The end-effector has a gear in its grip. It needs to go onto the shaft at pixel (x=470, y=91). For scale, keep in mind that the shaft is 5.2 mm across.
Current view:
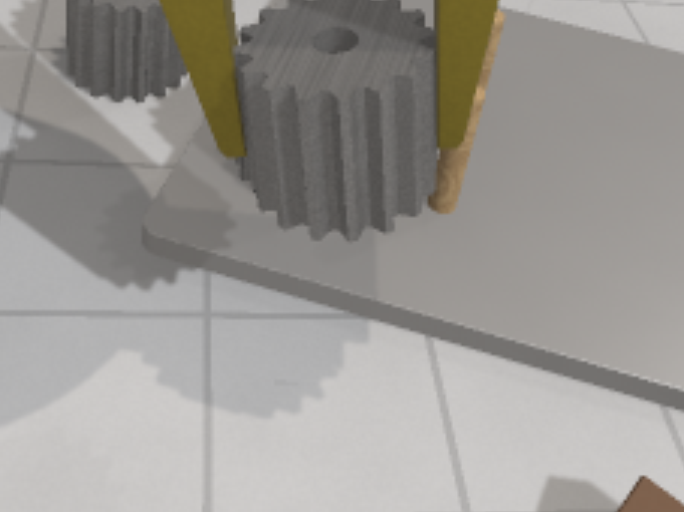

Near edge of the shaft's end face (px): (469, 100)
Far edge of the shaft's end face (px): (471, 83)
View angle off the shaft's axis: 56 degrees
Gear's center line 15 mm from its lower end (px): (338, 85)
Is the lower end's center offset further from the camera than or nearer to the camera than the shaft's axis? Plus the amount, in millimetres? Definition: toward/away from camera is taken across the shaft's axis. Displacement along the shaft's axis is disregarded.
Nearer, 40.5 mm
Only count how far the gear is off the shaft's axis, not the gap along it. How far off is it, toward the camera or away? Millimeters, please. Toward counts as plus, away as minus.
+40.5 mm
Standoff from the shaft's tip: 9.9 mm
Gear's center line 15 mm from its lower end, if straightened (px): (360, 85)
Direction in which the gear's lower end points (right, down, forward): [0.05, 0.83, 0.56]
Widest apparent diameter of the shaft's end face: 31 px
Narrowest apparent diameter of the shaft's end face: 17 px
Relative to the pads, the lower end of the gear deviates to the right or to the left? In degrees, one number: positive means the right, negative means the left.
0
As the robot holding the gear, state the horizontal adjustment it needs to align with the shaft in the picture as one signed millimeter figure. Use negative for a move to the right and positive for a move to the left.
-15.5 mm
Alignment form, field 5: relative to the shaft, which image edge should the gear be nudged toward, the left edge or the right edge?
Right edge
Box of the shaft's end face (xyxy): [455, 82, 485, 101]
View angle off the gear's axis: 49 degrees
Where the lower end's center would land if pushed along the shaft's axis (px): (334, 230)
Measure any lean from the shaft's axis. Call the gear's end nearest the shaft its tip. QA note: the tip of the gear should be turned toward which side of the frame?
Left
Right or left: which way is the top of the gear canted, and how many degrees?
Left, 11 degrees
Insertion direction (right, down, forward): [-0.14, 0.82, 0.55]
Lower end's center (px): (344, 176)
